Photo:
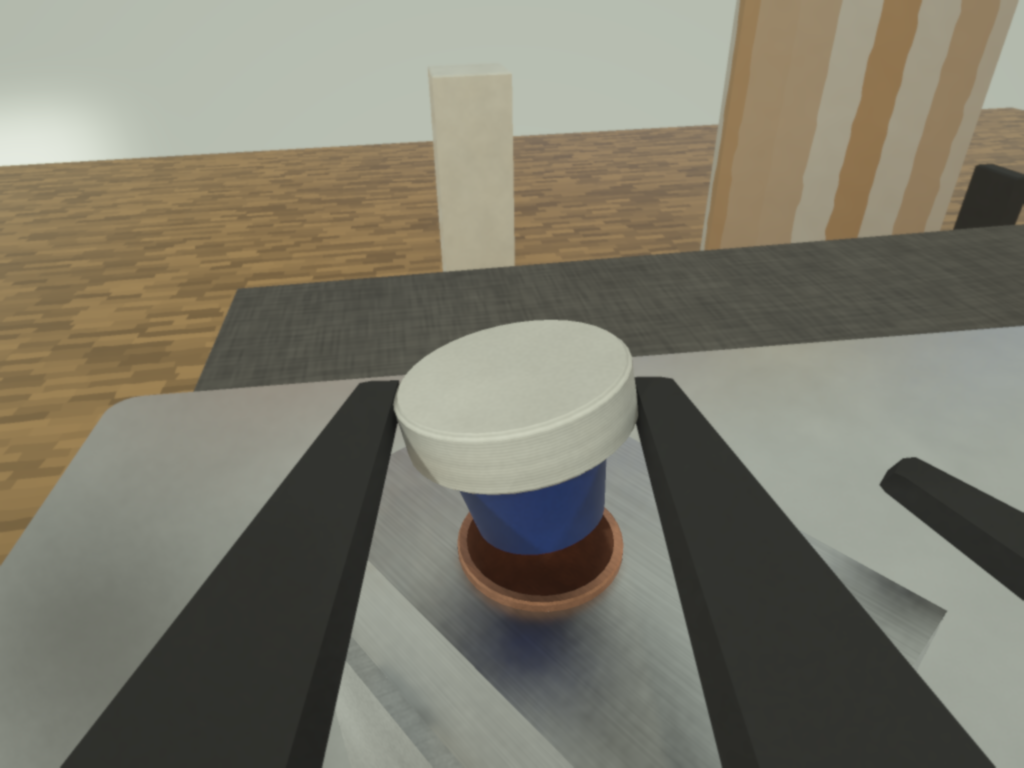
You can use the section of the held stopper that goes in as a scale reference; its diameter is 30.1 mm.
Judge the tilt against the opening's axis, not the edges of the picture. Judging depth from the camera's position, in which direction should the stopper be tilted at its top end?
Toward the camera's position
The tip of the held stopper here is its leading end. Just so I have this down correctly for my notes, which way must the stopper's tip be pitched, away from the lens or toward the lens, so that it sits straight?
Away
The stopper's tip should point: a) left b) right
a
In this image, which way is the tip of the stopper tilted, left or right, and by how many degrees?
Right, 10 degrees
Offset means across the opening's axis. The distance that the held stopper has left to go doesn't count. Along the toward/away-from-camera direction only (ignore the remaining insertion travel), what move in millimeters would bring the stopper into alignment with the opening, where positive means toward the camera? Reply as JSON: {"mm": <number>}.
{"mm": -2.0}
